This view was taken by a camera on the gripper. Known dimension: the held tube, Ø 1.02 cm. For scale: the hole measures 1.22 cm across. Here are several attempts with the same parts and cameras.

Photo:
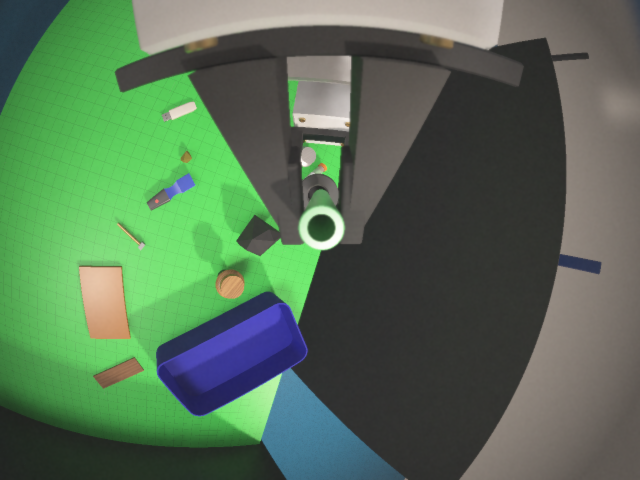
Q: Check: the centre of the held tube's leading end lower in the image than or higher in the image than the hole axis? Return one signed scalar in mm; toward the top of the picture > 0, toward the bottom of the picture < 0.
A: -1.2

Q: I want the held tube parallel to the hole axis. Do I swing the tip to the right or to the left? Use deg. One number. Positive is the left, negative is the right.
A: 0

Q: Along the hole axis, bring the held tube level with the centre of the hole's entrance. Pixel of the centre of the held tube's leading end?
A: (321, 197)

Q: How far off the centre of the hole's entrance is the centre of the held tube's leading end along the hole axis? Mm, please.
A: Hard to tell when looking along the axis: roughly 0 to 12 mm. A look from the side would help.

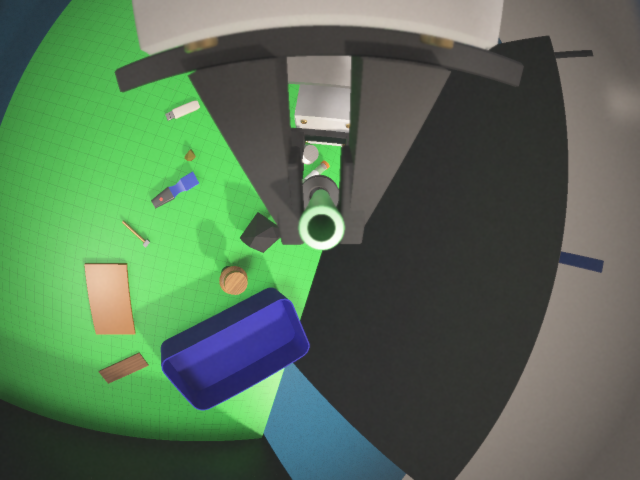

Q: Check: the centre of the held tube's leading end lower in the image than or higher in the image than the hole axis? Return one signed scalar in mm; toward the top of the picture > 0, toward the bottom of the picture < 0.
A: 0.0

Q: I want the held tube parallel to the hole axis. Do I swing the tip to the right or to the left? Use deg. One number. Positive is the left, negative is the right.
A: -1

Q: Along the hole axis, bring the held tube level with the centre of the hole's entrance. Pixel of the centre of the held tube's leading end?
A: (321, 196)

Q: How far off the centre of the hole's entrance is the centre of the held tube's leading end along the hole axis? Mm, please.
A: Hard to tell when looking along the axis: roughly 0 to 17 mm. A look from the side would help.

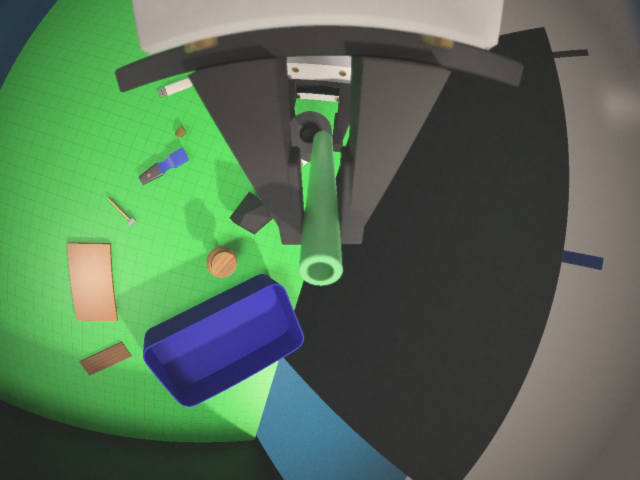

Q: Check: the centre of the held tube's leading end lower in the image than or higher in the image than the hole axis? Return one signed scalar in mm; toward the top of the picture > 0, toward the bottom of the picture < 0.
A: -5.2

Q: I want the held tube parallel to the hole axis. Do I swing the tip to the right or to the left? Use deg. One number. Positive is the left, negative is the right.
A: 1

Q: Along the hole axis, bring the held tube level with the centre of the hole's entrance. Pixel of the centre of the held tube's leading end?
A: (322, 140)

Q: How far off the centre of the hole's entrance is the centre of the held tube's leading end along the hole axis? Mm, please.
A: Hard to tell when looking along the axis: roughly 0 to 11 mm. A look from the side would help.
